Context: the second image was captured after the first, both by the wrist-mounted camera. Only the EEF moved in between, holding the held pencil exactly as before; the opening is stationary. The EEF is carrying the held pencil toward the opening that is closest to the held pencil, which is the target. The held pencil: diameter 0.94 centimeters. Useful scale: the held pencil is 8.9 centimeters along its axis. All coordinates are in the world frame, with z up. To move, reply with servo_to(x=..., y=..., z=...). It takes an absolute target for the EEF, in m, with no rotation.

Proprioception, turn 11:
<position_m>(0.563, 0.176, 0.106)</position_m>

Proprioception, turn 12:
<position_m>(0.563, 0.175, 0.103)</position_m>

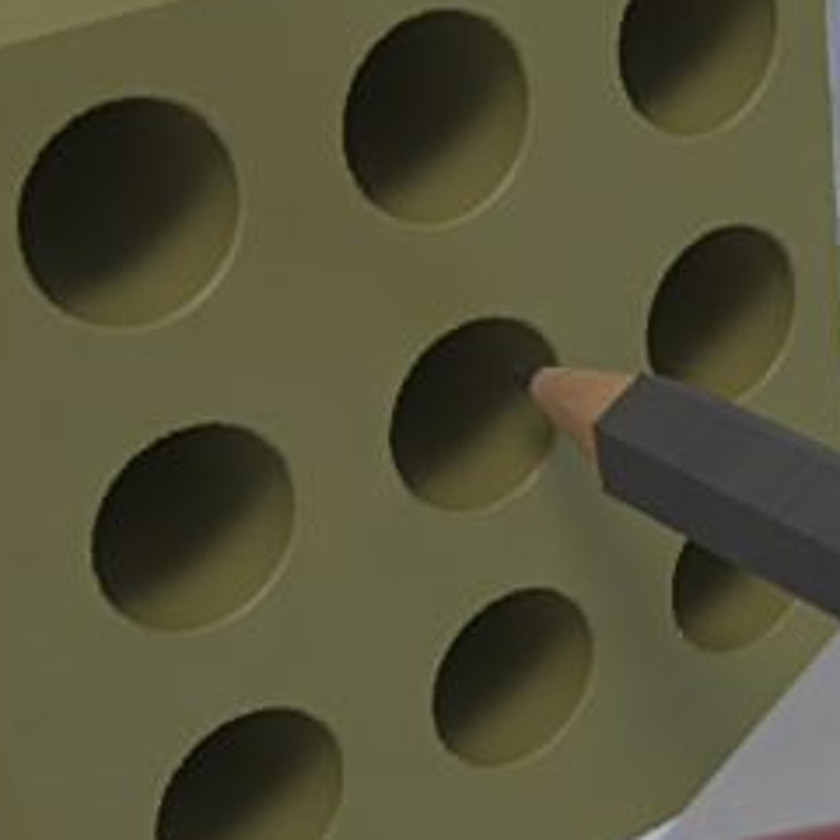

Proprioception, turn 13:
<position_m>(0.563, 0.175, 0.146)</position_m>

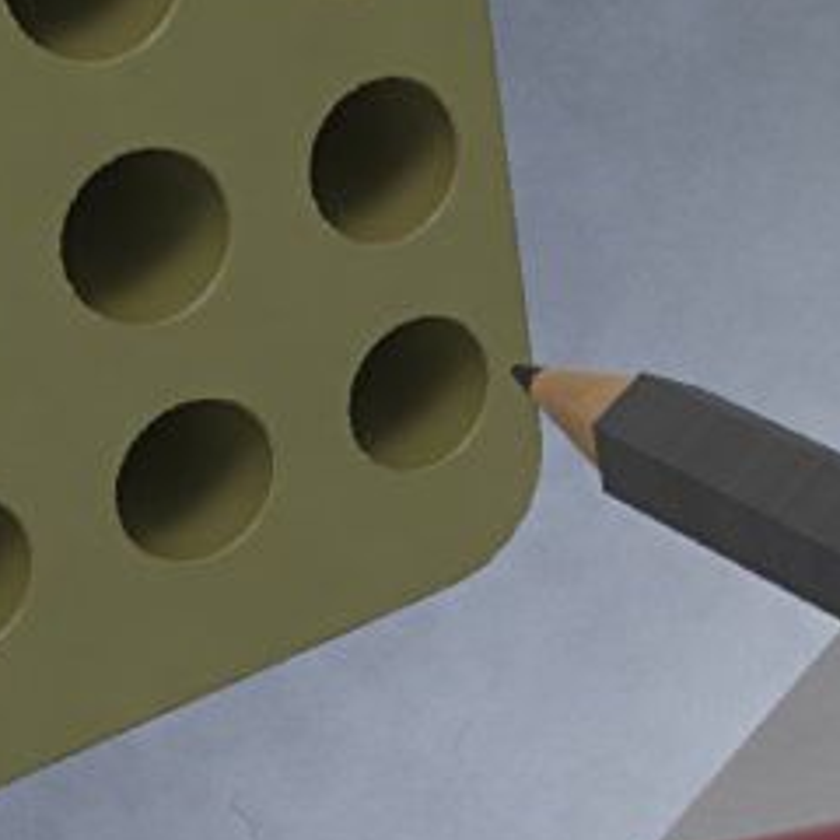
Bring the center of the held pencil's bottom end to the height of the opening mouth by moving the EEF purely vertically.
servo_to(x=0.563, y=0.175, z=0.103)
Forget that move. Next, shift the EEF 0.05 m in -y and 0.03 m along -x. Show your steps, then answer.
Now at (0.563, 0.175, 0.146)
Move by (-0.030, -0.050, 0.000)
x: 0.563 - 0.030 = 0.533
y: 0.175 - 0.050 = 0.125
z: 0.146 + 0.000 = 0.146
Answer: servo_to(x=0.533, y=0.125, z=0.146)
